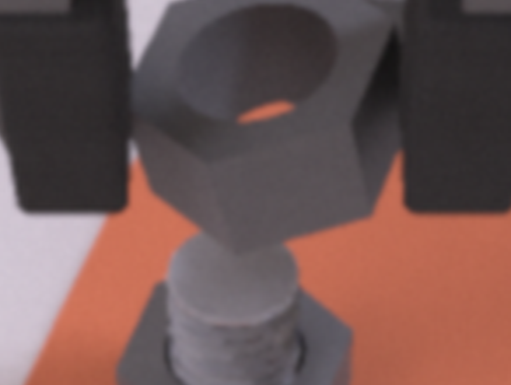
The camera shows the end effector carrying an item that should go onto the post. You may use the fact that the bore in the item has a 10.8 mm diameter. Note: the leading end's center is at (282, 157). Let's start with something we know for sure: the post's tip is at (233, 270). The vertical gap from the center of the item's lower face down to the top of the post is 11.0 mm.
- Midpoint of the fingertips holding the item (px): (265, 141)
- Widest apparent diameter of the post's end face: 132 px
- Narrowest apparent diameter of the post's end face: 98 px
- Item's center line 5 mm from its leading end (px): (267, 101)
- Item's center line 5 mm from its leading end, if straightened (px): (282, 101)
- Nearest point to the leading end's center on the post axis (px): (230, 157)
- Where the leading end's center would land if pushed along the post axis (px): (281, 270)

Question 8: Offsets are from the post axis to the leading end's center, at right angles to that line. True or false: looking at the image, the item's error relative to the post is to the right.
True

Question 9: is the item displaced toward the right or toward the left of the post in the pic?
toward the right

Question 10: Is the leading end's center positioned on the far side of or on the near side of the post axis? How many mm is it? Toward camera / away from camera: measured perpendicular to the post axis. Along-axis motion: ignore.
0 mm

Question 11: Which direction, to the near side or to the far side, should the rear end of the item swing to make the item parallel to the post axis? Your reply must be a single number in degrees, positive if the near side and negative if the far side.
0.6

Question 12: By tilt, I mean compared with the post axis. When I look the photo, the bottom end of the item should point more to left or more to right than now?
left

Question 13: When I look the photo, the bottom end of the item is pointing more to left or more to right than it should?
right
